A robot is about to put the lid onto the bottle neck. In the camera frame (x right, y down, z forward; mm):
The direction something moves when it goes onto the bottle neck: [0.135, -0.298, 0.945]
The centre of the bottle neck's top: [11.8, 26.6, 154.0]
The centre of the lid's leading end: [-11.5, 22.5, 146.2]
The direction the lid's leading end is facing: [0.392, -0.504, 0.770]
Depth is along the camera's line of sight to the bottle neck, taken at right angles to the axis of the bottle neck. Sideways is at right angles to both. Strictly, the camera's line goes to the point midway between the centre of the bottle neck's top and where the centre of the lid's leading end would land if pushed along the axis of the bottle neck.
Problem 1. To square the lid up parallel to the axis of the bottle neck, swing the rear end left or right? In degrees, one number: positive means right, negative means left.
11

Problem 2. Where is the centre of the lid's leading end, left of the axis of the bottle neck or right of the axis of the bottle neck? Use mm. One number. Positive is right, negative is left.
-23.1

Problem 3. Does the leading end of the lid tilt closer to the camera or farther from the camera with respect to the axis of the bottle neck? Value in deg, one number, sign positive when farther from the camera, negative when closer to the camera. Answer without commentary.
-18
